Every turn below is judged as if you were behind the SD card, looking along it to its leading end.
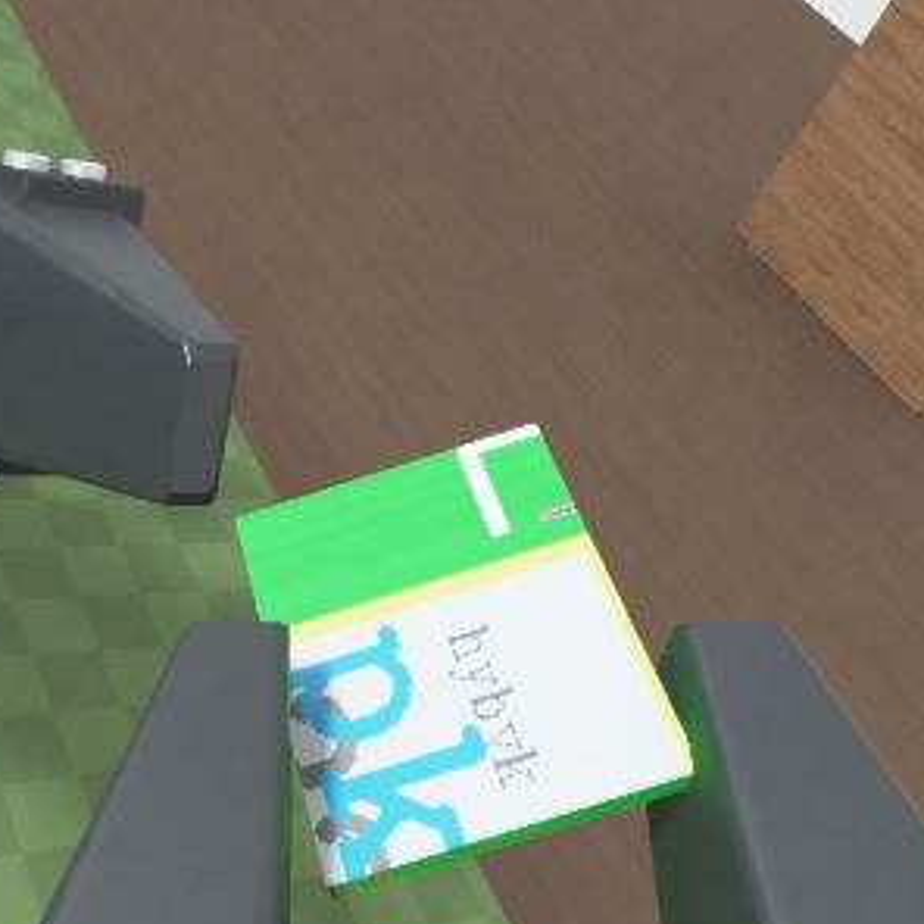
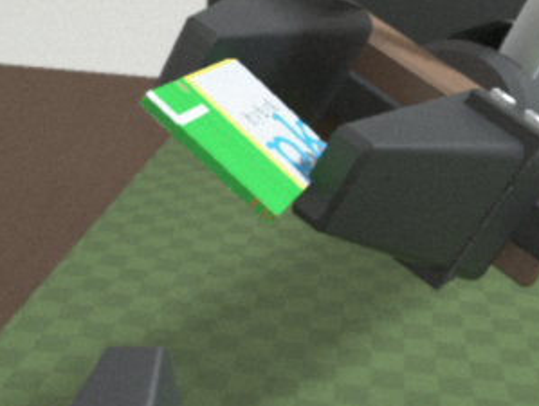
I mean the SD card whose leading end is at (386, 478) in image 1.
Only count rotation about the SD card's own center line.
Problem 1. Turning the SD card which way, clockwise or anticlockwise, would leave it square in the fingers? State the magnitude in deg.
Clockwise, 13°
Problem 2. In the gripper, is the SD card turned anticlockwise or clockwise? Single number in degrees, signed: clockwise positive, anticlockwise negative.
-13
